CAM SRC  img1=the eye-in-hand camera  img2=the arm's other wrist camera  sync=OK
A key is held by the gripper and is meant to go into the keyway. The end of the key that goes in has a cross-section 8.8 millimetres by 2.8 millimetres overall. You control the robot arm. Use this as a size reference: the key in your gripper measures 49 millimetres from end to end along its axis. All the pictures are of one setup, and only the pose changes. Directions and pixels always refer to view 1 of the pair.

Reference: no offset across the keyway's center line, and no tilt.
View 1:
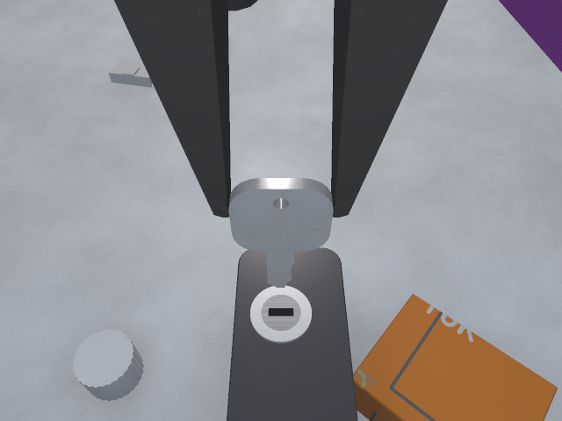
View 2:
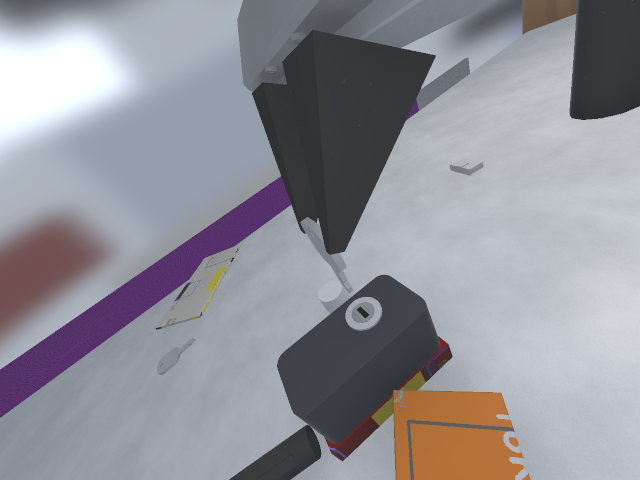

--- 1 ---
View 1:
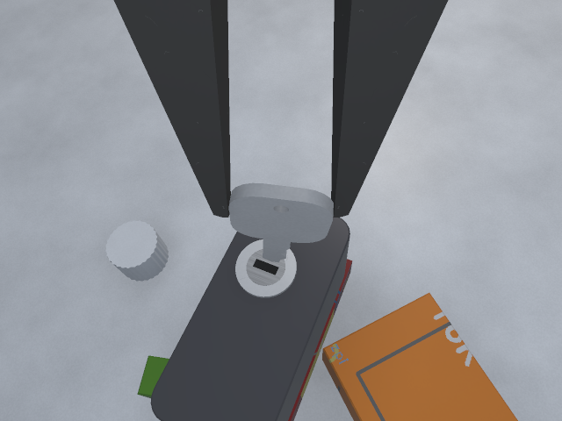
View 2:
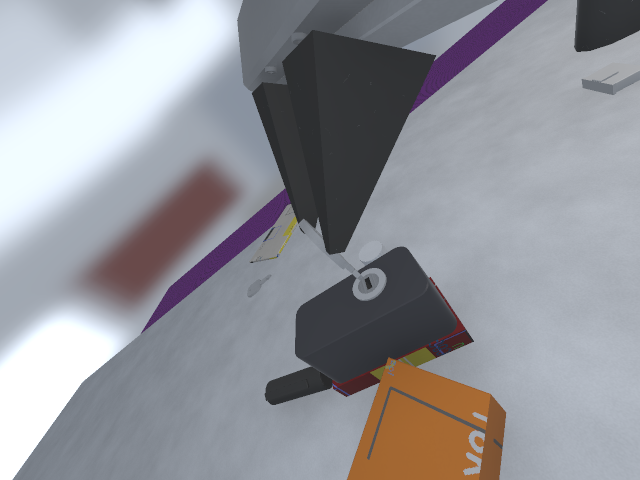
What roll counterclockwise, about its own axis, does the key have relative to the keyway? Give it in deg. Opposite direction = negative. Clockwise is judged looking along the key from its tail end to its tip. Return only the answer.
17.5

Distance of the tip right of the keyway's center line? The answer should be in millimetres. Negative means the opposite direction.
4.2

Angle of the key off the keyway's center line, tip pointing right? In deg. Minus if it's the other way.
-6.2

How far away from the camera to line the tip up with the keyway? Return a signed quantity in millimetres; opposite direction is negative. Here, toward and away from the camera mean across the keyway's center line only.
2.7
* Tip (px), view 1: (275, 258)
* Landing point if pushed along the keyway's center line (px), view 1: (278, 270)

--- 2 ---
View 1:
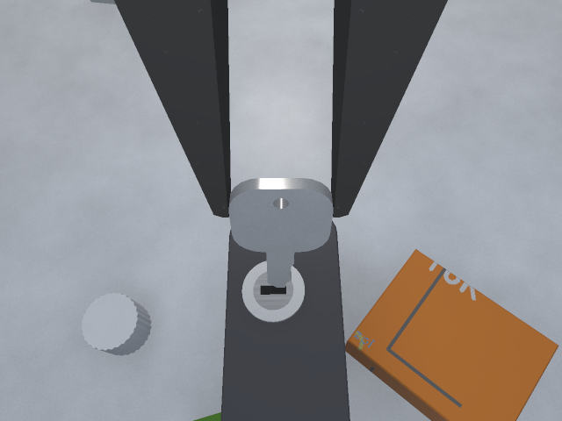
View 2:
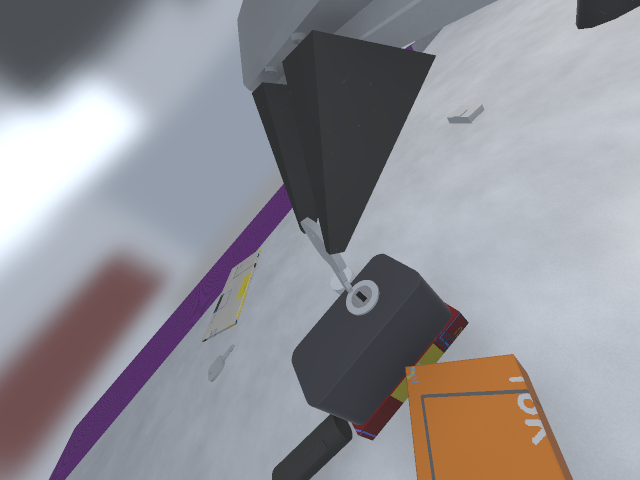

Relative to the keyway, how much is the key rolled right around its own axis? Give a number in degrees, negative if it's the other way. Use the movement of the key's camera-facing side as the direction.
0.0

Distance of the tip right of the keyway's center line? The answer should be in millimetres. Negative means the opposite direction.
3.1

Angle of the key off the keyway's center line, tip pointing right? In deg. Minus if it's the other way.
-7.4

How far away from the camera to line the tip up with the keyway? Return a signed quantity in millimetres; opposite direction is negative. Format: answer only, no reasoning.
2.5
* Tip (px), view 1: (281, 284)
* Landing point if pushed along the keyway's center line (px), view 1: (283, 293)
